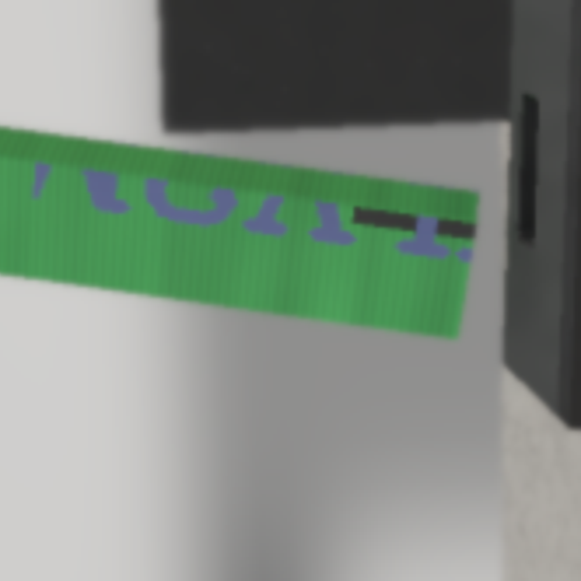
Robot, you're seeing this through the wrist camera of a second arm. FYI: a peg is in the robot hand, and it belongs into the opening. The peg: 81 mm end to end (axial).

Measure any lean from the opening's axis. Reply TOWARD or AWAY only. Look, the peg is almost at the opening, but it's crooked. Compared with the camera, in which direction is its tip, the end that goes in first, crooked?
TOWARD
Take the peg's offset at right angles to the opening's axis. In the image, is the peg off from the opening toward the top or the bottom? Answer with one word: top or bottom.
bottom
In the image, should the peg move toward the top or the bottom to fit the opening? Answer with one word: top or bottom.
top
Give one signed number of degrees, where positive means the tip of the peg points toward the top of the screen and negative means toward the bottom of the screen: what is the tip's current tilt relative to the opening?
-7
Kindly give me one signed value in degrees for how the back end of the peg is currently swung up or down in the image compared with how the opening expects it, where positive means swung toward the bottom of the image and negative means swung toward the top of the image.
-7°
